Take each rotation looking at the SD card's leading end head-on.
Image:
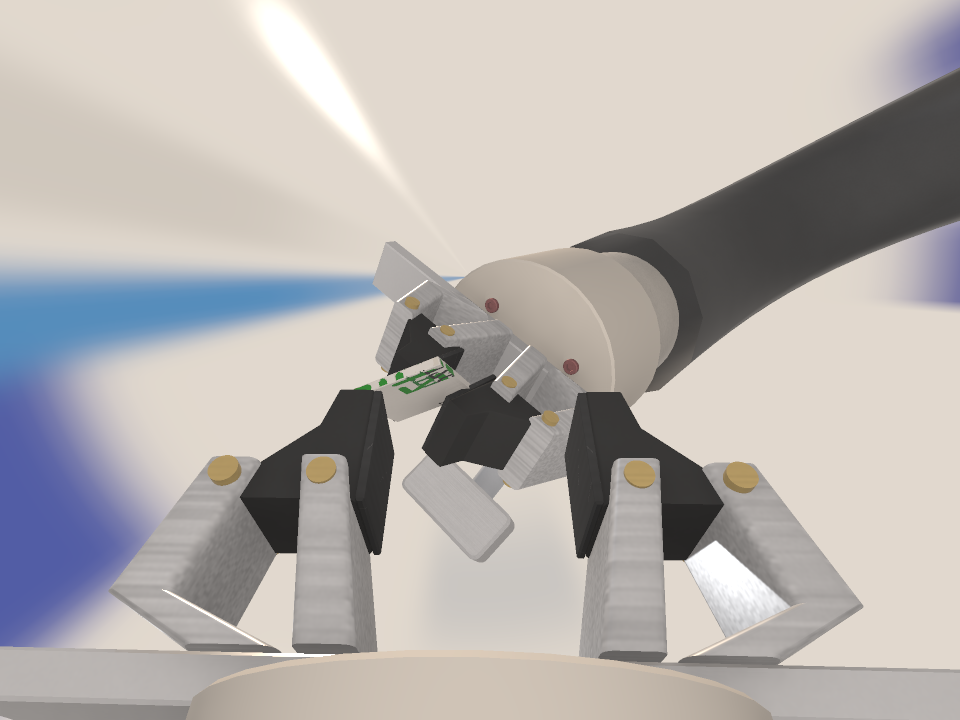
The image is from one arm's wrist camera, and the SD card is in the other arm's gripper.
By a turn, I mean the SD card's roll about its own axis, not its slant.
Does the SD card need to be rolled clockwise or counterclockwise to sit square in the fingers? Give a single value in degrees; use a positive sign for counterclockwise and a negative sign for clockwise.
30
